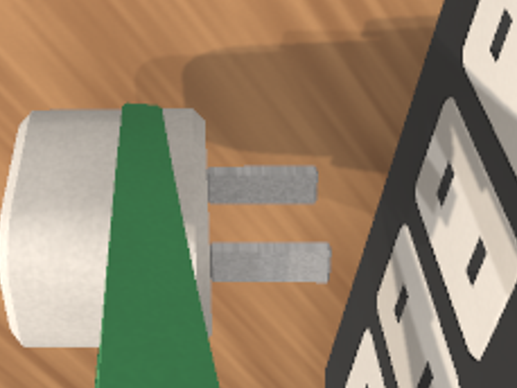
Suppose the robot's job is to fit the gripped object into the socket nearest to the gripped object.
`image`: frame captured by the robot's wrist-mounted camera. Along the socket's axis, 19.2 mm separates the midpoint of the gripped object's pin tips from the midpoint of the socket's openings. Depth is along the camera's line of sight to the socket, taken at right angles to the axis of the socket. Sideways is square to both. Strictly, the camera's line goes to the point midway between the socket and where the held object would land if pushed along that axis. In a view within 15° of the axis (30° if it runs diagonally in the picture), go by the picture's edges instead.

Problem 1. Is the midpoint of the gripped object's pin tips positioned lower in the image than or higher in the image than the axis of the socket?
Lower
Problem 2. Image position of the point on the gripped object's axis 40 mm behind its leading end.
(41, 222)
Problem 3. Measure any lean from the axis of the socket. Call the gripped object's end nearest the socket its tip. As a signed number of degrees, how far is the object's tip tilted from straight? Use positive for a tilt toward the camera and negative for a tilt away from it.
+8°
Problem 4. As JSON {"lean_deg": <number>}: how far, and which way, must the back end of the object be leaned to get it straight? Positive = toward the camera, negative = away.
{"lean_deg": 8}
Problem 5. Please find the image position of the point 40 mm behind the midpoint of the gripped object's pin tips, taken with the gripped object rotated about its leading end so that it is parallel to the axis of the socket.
(37, 210)
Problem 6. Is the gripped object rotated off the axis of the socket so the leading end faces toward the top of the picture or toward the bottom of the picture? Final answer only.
Up
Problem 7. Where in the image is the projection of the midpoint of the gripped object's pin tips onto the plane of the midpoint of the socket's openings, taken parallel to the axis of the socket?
(457, 227)
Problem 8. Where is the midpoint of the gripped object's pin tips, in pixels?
(323, 222)
